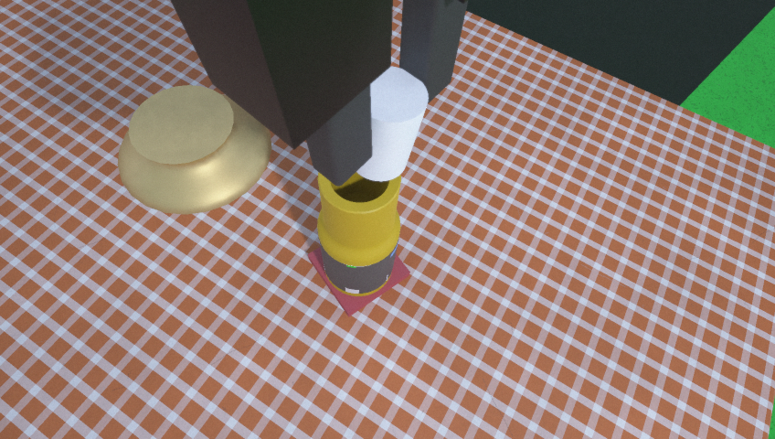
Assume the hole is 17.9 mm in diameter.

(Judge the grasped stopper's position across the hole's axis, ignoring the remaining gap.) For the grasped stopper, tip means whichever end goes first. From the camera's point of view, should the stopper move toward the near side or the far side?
Toward the near side.
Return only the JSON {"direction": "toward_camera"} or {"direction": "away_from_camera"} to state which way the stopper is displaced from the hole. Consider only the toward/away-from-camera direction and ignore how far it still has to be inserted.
{"direction": "away_from_camera"}
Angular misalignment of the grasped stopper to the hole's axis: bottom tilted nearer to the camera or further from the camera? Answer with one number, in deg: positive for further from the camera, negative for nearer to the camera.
-4
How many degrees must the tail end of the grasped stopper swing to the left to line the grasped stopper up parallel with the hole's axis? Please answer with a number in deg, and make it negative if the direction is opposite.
4
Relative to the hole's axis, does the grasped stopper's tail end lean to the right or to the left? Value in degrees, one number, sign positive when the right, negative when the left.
4
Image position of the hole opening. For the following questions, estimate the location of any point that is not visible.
[359, 176]
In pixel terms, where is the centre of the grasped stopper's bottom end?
[378, 157]
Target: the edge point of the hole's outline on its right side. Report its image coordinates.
[389, 177]
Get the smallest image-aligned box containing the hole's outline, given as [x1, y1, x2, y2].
[329, 151, 389, 202]
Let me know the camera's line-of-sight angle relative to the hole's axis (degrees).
33
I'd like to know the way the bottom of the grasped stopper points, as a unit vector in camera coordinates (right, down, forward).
[-0.13, 0.51, 0.85]
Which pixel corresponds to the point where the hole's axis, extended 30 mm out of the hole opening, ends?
[360, 106]
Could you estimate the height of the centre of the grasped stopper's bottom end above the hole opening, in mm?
7.7
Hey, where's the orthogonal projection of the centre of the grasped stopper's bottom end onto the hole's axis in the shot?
[359, 161]
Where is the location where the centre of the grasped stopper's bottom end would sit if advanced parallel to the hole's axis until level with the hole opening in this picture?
[377, 173]
